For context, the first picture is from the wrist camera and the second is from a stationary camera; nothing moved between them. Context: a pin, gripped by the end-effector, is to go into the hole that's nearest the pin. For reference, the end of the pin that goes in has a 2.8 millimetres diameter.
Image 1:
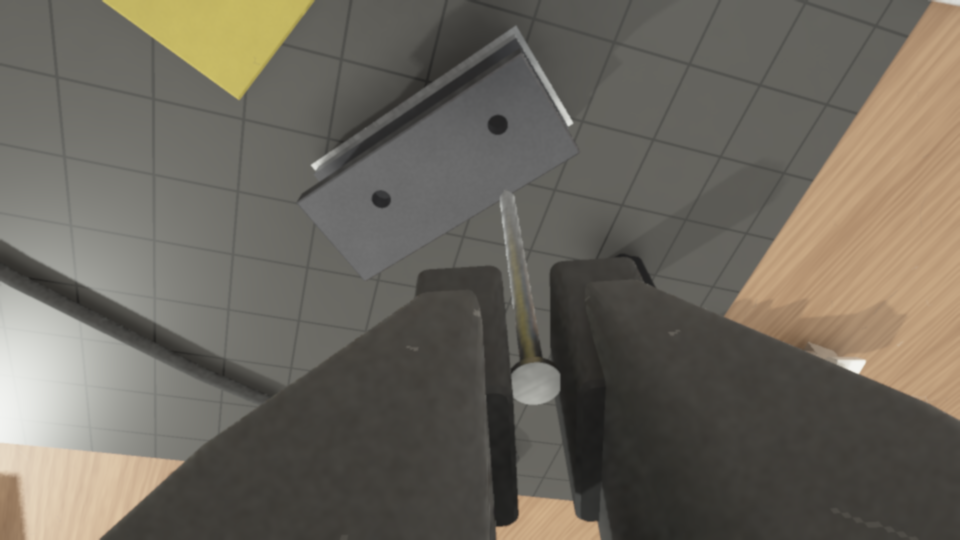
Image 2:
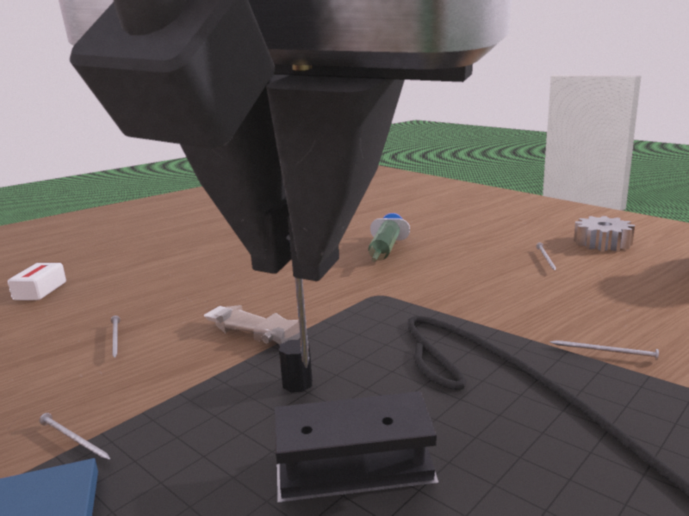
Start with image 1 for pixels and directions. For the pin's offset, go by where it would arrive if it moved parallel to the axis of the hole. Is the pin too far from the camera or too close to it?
Too far from the camera, by 4.3 mm.
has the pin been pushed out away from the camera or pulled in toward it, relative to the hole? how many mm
pushed out away from the camera, 4.3 mm
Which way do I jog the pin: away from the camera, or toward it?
toward
